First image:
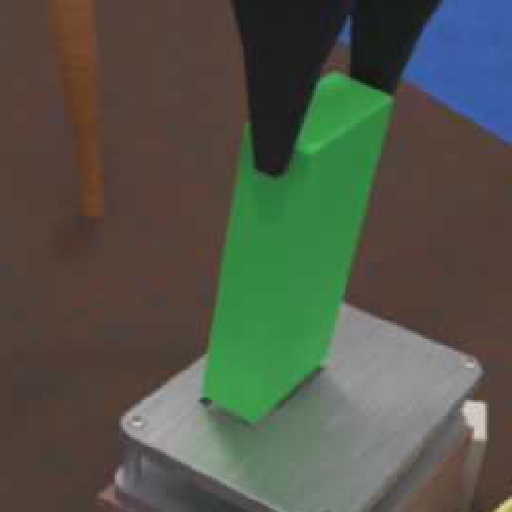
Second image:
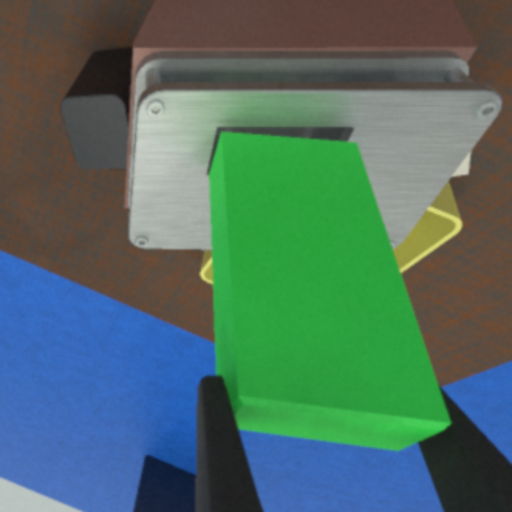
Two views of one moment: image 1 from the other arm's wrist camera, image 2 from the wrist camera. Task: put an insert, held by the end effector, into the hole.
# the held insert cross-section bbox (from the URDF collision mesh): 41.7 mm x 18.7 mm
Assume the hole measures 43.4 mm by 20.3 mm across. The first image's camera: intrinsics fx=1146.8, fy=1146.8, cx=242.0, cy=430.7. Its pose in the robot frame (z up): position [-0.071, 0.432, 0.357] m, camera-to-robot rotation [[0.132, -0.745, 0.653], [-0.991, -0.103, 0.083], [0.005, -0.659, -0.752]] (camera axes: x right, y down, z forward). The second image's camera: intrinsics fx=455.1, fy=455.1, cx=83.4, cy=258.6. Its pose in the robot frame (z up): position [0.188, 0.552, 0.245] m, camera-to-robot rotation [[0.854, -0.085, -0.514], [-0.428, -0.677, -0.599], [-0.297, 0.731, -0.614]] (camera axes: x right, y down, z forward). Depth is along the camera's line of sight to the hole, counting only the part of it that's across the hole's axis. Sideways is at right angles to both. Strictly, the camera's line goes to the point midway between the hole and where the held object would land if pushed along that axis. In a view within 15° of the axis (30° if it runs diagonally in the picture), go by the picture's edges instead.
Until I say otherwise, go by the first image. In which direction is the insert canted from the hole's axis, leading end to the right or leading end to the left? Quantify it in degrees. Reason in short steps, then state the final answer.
Leading end at (265, 377)
50 mm back along its center line: (294, 239)
If it were straight, that would be at (292, 228)
The difference has a component of 4.0 px to the right
At about 3.65 px/mm, that's 4.0 / 3.65 = 1.1 mm
Its back end leans asin(1.1 / 50) = 1° that way, so its leading end points to the left
Answer: left, 1 deg
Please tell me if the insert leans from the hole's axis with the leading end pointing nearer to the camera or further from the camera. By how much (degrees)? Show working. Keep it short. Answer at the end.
Leading end at (265, 377)
50 mm back along its center line: (294, 239)
If it were straight, that would be at (292, 228)
The difference has a component of 8.9 px nearer to the camera
At about 1.63 px/mm, that's 8.9 / 1.63 = 5.5 mm
Its back end leans asin(5.5 / 50) = 6° that way, so its leading end points further from the camera
Answer: further, 6 deg
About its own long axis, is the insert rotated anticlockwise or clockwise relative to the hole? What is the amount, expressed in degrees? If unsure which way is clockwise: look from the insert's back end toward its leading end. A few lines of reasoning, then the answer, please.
Across its leading end, its midline runs from (243, 365) to (287, 390)
Matched to the hole, that would run from (242, 365) to (288, 389)
So it's rolled about 1° clockwise
Answer: clockwise, 1 deg
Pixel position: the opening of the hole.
(264, 384)
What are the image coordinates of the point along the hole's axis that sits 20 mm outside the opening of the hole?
(274, 328)
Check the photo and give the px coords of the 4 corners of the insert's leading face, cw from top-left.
(206, 396), (277, 336), (321, 359), (251, 423)
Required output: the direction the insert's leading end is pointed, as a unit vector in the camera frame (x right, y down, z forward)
[-0.15, 0.72, 0.67]
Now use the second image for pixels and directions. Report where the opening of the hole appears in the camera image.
(276, 152)
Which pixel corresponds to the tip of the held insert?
(278, 157)
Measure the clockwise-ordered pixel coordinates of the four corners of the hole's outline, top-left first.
(217, 126), (355, 127), (330, 177), (206, 175)
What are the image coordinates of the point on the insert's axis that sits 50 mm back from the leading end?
(299, 280)
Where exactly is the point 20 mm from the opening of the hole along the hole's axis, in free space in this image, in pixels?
(290, 192)
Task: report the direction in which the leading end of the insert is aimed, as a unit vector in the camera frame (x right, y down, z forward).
[0.14, -0.80, 0.59]
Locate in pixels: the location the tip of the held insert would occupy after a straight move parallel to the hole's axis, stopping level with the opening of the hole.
(276, 153)
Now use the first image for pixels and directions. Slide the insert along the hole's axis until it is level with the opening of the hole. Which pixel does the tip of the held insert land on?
(264, 384)
